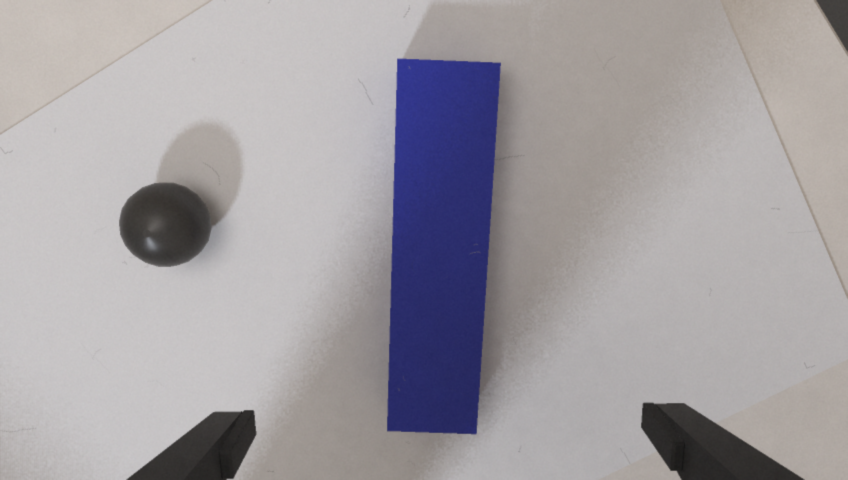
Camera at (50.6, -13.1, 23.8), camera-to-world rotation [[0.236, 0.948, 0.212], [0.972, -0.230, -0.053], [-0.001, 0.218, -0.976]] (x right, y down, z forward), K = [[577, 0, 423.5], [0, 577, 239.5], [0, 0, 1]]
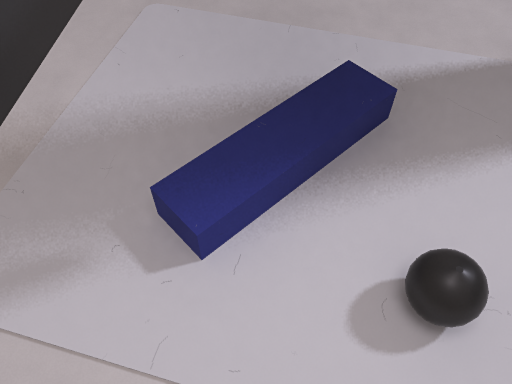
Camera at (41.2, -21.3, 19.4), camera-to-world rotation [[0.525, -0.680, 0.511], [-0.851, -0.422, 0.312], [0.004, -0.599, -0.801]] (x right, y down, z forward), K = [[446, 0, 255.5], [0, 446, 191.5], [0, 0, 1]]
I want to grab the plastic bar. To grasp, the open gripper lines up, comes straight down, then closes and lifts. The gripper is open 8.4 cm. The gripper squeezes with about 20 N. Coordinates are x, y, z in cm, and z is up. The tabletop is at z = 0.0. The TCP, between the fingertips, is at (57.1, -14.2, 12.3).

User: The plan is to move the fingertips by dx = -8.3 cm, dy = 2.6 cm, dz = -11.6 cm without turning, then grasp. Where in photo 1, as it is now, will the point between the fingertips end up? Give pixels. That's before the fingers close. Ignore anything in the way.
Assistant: (454, 52)

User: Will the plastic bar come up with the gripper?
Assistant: No

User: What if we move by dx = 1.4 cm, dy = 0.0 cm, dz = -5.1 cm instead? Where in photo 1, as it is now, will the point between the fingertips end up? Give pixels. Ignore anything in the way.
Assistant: (452, 373)

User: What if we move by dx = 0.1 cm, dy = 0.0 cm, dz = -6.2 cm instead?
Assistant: (441, 322)

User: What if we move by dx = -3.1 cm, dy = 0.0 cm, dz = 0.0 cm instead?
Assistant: (413, 284)

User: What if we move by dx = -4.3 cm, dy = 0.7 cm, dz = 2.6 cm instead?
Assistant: (437, 250)

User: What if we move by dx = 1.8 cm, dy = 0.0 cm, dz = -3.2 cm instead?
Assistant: (458, 417)

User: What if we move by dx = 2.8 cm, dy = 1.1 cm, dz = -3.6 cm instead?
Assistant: (501, 432)

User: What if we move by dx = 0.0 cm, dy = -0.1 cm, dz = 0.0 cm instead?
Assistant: (441, 419)

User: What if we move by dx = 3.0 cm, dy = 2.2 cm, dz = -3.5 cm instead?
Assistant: (541, 429)
